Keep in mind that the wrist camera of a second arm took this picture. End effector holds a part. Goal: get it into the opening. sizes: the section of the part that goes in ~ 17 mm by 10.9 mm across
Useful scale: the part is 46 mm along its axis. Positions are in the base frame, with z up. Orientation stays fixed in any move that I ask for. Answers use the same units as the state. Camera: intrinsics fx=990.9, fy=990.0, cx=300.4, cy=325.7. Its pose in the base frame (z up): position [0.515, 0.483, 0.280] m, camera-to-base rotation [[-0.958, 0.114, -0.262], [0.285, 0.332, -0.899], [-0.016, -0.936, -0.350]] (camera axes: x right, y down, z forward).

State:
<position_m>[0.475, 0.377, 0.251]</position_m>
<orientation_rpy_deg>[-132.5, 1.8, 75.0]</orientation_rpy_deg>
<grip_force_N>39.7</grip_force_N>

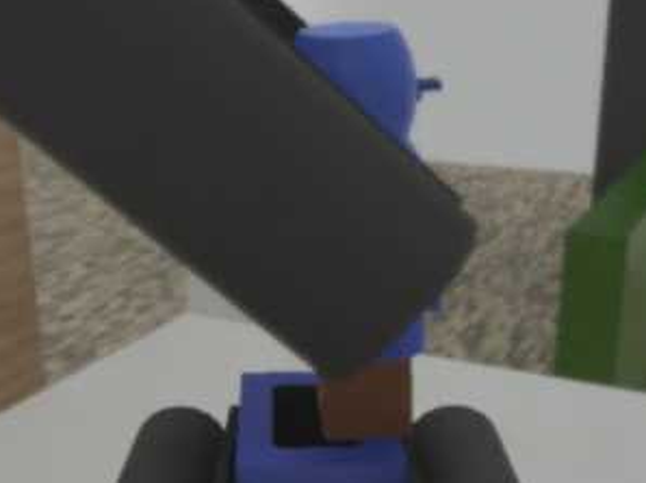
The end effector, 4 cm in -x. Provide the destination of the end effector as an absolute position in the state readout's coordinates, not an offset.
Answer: [0.435, 0.377, 0.251]
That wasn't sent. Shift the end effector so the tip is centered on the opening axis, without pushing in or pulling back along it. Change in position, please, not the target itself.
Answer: [0.006, -0.002, 0.000]
